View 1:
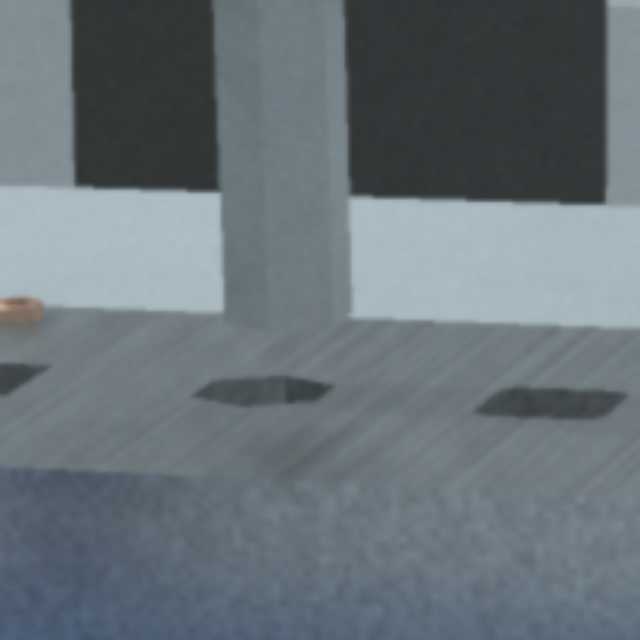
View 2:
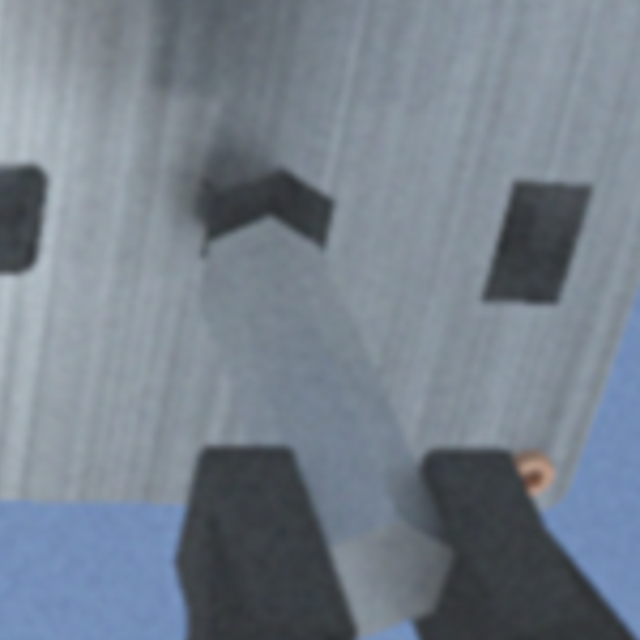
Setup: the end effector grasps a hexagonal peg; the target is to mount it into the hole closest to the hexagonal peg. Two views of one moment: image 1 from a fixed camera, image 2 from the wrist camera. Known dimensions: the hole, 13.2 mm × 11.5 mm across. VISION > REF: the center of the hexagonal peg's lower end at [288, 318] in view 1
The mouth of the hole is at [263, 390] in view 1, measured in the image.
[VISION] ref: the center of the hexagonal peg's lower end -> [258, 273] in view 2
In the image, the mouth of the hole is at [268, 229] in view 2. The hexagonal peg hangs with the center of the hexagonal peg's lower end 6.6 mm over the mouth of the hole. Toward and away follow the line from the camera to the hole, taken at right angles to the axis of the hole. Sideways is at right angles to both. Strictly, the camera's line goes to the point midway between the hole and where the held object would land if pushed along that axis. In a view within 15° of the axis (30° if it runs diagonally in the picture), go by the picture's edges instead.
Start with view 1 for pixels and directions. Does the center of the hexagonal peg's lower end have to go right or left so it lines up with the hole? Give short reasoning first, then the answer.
Tip at [288, 318], hole at [263, 390]
Gap along the axis ≈ 6.6 mm
Pushed straight in, it lands at [289, 391]
Its miss has a component of 25.9 px right
Scale that way ≈ 11.32 px/mm
Offset = 25.9 / 11.32 = 2.3 mm
Answer: Left

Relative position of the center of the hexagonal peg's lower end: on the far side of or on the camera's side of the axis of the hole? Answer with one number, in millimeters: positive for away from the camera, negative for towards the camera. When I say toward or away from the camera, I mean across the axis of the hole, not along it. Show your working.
View 1: tip at [288, 318], hole at [263, 390]
View 2: tip at [258, 273], hole at [268, 229]
Let g be the gap along the axis, d the offset away from view 1's camera, and s the offset to the right in view 1
s ≈ 2.3 mm
In view 1 it looks 6.4 mm out along the axis: 0.98 g + 0.22 d = 6.4
In view 2 it looks 3.2 mm out along the axis: 0.58 g + 0.8 d - 0.16 s = 3.2
Solving: g = 6.6 mm, d = -0.3 mm
Answer: -0.3

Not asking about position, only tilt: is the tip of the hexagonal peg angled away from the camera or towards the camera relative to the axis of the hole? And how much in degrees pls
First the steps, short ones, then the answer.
Tip at [288, 318]
20 mm back along its center line: [281, 94]
If it were straight, that would be at [286, 94]
The difference has a component of 0.2 px away from the camera
At about 1.93 px/mm, that's 0.2 / 1.93 = 0.1 mm
Its rear end leans asin(0.1 / 20) = 0° that way
Answer: 0 deg
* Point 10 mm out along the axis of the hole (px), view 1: [262, 280]
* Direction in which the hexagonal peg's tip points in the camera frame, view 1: [0.07, 0.96, 0.28]
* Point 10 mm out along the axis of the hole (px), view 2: [293, 293]
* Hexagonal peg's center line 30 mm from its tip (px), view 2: [348, 499]
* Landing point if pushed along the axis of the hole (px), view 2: [242, 231]

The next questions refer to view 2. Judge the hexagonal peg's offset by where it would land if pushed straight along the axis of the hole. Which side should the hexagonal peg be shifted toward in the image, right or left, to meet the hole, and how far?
Right, 2.2 mm
